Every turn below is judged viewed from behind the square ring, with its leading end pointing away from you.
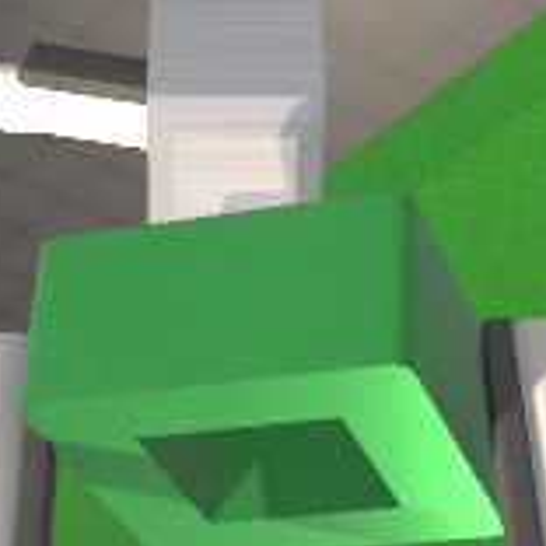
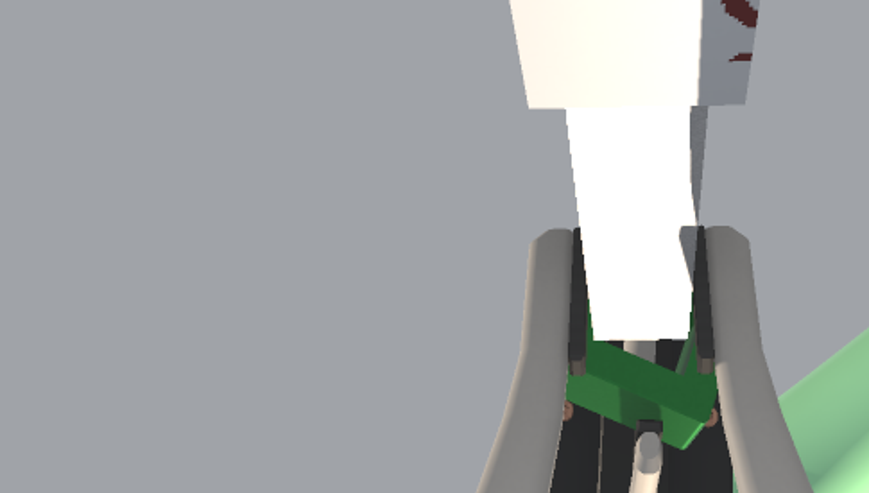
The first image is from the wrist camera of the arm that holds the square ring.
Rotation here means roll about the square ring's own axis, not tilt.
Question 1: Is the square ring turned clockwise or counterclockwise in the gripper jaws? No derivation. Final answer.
Counterclockwise
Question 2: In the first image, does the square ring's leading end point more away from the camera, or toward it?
Away
